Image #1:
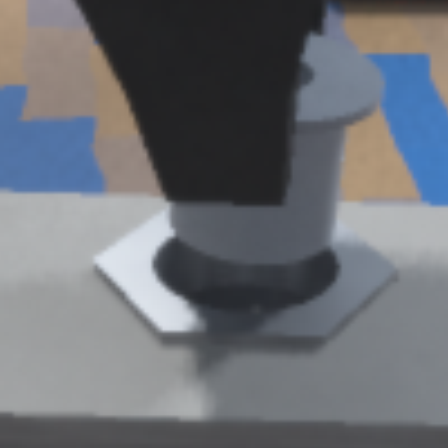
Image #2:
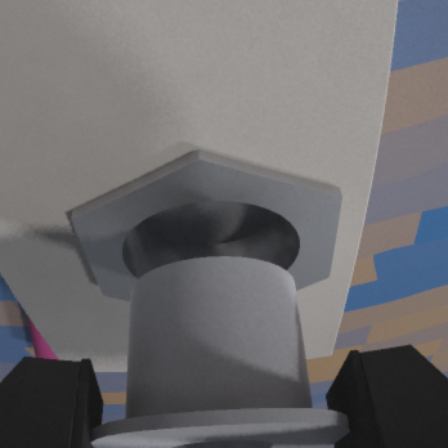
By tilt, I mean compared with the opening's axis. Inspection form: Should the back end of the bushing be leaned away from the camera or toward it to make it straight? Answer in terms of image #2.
The back end should be leaned 3.8° toward the camera.

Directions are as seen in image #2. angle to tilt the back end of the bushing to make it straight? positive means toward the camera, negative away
+3.8°

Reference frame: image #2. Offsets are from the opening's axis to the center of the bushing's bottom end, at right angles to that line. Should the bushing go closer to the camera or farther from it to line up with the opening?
Closer

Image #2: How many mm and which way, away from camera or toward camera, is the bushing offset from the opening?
0.7 mm away from the camera.

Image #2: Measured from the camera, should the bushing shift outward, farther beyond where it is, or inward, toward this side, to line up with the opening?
Inward
